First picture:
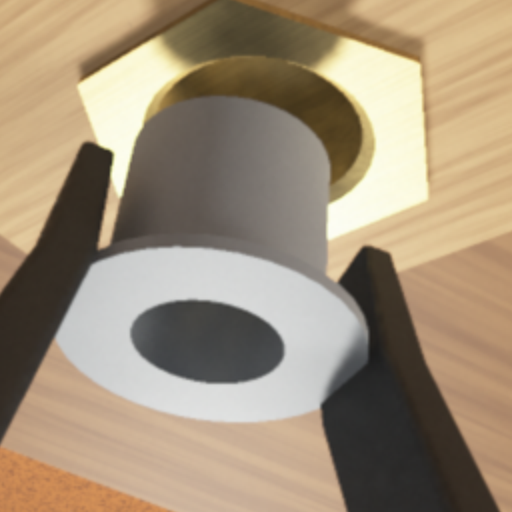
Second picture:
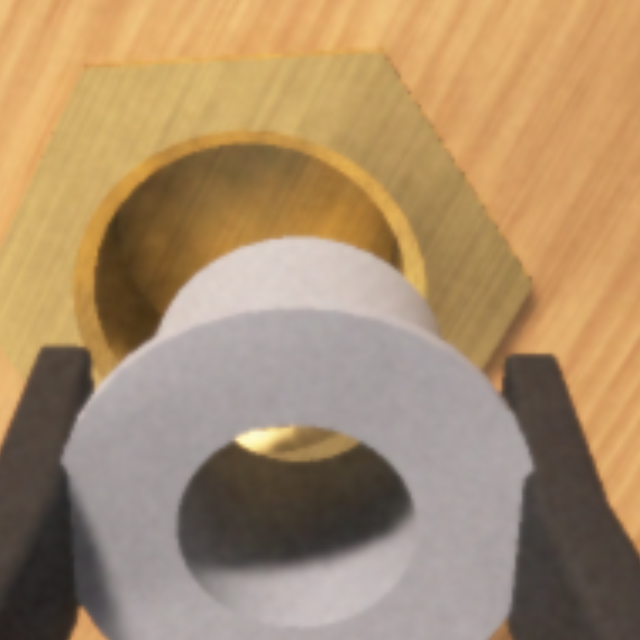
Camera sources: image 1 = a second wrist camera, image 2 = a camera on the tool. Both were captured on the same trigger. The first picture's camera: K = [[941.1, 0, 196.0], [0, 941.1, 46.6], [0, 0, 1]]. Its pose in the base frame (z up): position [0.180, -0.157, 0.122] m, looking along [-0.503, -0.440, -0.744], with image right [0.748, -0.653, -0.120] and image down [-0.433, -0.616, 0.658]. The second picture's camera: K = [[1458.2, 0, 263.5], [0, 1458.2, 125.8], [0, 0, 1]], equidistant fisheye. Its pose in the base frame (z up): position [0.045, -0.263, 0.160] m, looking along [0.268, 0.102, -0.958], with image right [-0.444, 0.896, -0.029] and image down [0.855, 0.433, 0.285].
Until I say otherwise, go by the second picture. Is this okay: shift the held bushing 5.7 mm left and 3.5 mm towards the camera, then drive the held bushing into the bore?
Yes. It's already straight, so go ahead.
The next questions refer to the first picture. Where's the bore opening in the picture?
(257, 143)
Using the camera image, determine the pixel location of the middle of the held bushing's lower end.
(229, 167)
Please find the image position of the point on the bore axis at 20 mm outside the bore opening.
(247, 243)
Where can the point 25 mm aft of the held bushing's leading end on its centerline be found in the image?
(211, 310)
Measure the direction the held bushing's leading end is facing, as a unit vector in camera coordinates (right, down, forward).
[0.12, -0.66, 0.74]
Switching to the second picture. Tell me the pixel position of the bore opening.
(248, 300)
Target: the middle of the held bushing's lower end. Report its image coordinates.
(299, 375)
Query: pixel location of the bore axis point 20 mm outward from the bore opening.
(240, 383)
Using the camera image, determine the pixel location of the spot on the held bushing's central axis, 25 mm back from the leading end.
(297, 500)
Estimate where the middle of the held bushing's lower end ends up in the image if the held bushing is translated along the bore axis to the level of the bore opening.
(299, 332)
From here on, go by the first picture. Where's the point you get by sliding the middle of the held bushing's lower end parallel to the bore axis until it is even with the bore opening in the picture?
(235, 117)
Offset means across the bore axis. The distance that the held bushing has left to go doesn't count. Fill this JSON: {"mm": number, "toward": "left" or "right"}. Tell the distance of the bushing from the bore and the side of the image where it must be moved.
{"mm": 3.9, "toward": "right"}
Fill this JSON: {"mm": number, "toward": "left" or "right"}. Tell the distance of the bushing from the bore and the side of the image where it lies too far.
{"mm": 3.9, "toward": "left"}
